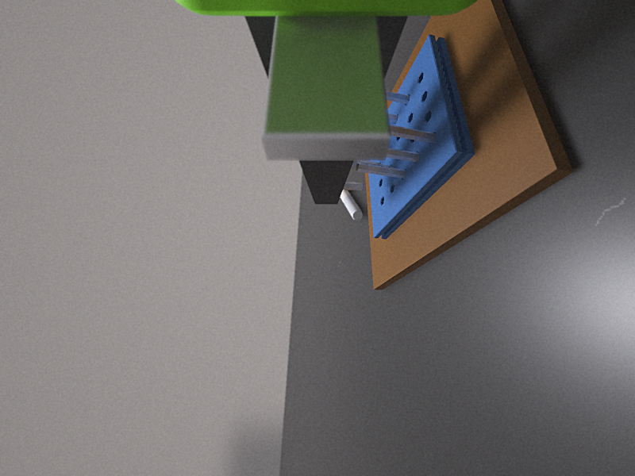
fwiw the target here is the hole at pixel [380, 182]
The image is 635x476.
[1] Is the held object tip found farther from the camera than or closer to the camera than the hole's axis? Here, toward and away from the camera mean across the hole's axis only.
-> Closer

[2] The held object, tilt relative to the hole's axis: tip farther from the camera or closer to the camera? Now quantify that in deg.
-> Unclear from this view: somewhere between 29 degrees closer and 5 degrees farther. A closer look or another angle would help.

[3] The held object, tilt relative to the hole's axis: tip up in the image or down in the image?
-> Up

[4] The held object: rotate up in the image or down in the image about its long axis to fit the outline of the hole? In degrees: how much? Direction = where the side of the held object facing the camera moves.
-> Can't tell exactly from this view: somewhere between 14 degrees up and 45 degrees down. I'd look again from closer, or from another side.

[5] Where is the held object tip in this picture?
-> [362, 186]

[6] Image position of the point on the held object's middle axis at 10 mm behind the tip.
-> [345, 185]

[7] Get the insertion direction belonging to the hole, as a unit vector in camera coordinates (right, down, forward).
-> [0.97, 0.09, 0.22]

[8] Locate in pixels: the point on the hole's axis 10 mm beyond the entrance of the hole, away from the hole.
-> [364, 180]

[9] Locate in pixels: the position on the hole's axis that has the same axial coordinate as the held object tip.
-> [359, 179]

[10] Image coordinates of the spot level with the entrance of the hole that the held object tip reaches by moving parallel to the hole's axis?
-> [384, 189]
